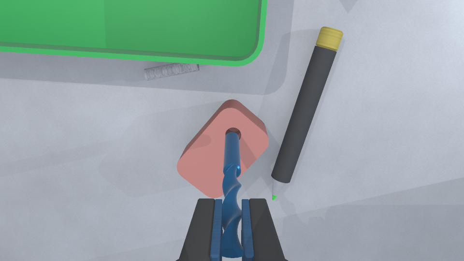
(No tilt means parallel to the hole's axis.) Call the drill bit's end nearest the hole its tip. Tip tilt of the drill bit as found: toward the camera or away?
As found, the tip is tilted 3° toward the camera.

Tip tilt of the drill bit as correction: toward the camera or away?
As correction, the tip should be tilted 3° away from the camera.

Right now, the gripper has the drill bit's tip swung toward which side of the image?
Left

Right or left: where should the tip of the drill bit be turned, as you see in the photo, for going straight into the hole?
right

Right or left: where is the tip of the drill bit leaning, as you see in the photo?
left
